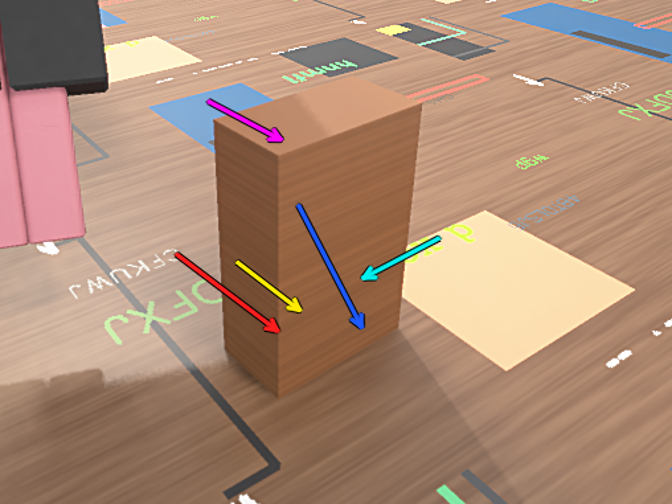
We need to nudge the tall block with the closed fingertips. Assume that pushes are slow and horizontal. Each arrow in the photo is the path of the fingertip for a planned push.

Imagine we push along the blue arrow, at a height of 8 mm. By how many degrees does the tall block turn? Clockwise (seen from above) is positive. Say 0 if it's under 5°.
47

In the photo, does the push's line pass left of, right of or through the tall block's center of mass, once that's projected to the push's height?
Right of it

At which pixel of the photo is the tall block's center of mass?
(316, 235)

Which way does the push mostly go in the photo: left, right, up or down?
down

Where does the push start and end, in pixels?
From (298, 205) to (361, 326)
